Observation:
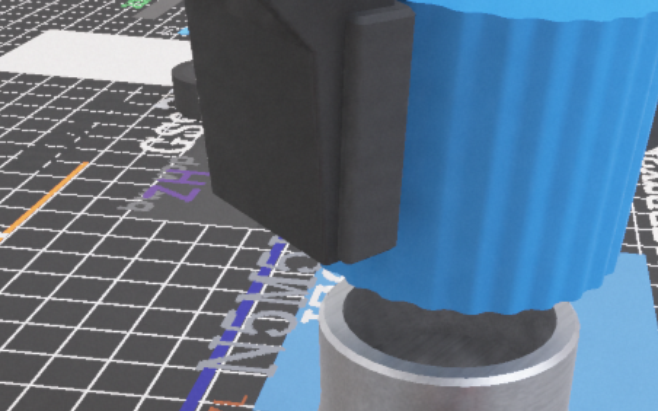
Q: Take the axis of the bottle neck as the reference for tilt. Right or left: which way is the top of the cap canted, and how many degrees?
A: Right, 3 degrees
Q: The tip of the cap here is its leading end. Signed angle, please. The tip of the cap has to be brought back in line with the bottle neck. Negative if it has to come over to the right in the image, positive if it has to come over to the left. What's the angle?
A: -3°
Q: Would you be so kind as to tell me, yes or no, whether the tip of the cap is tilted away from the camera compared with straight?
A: Yes
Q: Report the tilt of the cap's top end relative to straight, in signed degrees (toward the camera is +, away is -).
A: +3°
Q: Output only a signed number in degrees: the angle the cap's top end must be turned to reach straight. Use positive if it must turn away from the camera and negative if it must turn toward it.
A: 3
